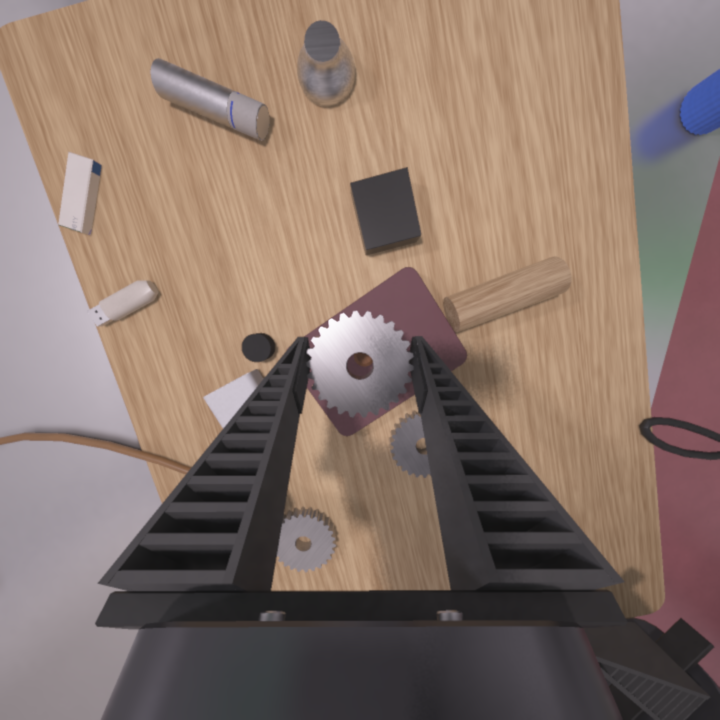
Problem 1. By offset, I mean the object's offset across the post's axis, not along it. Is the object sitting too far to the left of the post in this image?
Yes
